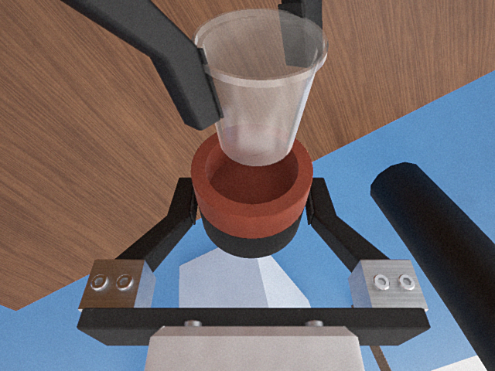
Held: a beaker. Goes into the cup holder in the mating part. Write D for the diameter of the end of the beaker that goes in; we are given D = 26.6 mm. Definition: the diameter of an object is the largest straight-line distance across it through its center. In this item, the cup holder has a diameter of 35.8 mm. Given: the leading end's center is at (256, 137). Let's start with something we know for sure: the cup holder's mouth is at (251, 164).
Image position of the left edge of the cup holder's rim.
(205, 163)
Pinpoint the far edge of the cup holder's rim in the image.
(252, 132)
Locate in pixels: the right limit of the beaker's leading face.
(293, 138)
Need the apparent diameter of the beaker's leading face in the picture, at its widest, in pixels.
74
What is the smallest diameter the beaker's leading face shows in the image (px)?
53
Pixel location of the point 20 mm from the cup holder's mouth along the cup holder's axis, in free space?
(252, 126)
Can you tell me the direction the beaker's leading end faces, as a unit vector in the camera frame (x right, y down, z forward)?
[0.00, 0.59, 0.81]
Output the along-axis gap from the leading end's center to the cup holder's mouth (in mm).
11.2
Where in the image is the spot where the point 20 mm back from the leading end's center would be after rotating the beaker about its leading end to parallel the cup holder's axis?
(257, 91)
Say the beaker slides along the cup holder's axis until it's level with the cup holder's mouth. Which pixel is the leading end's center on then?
(255, 158)
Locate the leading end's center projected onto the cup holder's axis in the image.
(252, 144)
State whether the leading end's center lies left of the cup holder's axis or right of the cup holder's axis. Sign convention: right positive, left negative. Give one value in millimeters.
1.3
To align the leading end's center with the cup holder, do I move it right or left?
left
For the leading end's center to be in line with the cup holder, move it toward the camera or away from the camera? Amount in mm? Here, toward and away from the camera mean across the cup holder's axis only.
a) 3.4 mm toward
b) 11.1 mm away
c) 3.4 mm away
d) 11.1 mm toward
a
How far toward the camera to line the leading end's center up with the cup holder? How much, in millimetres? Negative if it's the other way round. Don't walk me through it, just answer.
3.4
